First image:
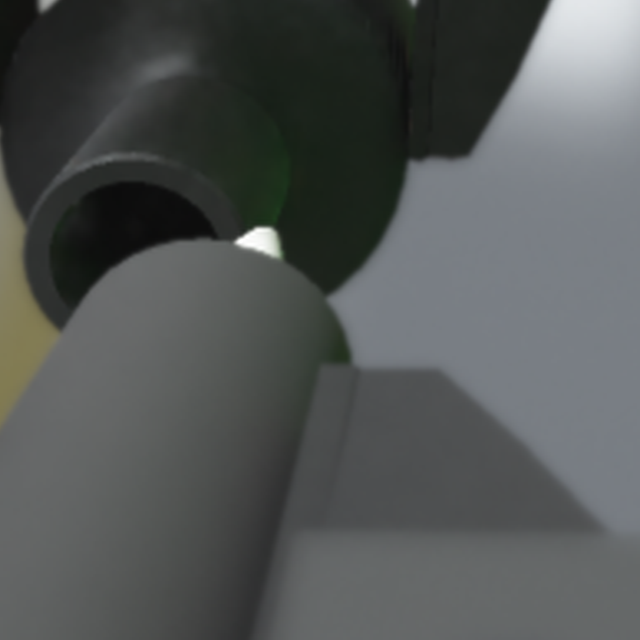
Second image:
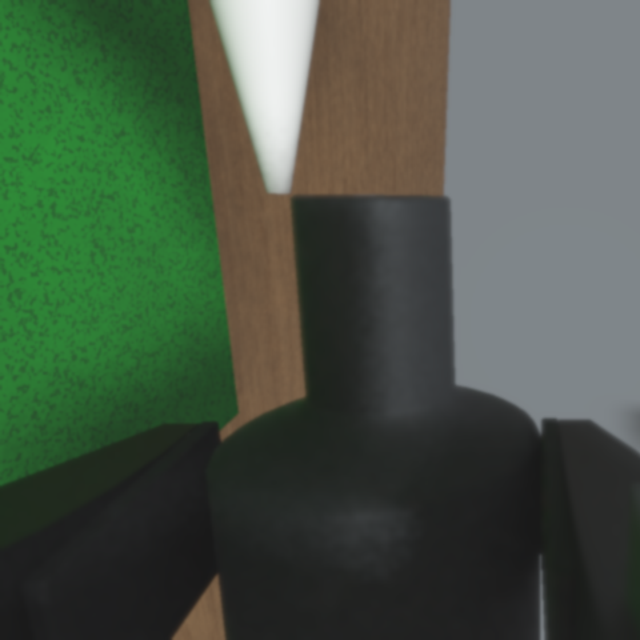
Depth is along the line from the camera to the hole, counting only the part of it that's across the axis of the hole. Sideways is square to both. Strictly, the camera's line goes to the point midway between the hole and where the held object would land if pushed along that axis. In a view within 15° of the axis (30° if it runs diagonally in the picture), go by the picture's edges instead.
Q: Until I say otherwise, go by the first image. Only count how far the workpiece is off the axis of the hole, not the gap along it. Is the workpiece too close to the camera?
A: Yes.
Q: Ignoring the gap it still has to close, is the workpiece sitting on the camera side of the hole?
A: Yes
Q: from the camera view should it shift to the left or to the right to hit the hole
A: to the left
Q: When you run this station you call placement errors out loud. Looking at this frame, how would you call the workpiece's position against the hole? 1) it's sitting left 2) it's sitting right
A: 2
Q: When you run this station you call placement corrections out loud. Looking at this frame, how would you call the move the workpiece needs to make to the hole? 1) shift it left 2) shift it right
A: 1
